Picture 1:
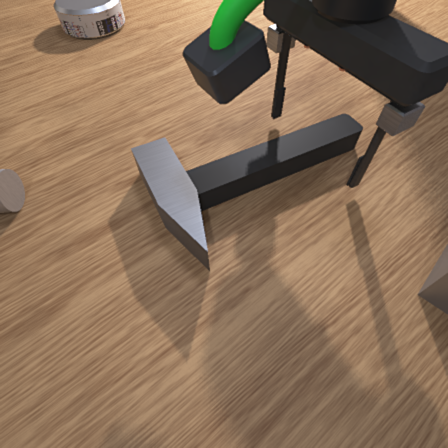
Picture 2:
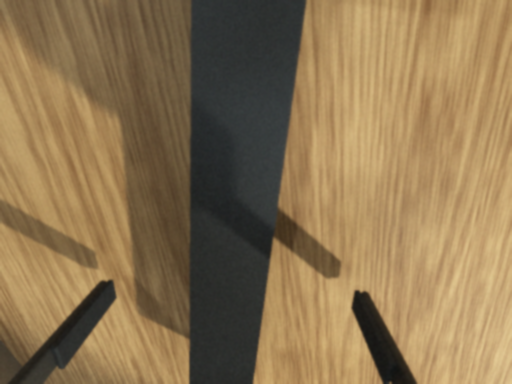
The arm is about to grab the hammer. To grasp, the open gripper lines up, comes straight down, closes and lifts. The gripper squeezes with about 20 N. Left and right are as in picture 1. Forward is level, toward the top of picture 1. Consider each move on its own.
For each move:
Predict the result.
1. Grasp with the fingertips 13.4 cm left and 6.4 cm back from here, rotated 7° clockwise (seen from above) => It slips out as the fingers close.
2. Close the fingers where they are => It swings in the fingers, since they grip too far from its center of mass.
